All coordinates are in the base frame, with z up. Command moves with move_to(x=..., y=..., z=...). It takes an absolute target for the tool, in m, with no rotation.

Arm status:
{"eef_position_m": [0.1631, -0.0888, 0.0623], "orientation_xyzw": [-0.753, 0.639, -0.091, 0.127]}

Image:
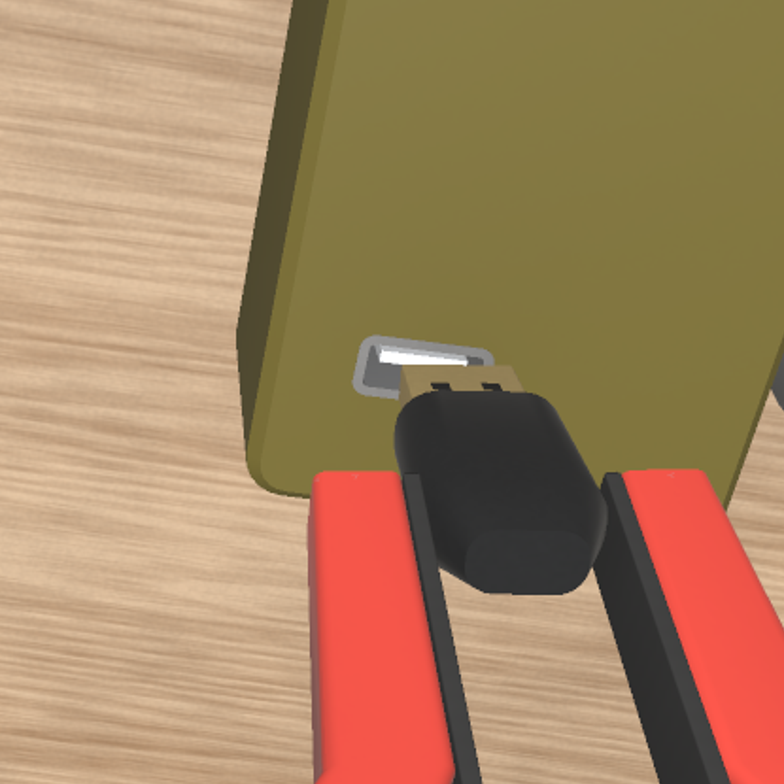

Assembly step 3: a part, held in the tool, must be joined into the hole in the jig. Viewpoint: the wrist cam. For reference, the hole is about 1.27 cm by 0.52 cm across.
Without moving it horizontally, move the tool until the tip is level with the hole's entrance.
move_to(x=0.1631, y=-0.0888, z=0.0608)
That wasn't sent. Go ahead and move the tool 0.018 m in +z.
move_to(x=0.1631, y=-0.0888, z=0.0803)
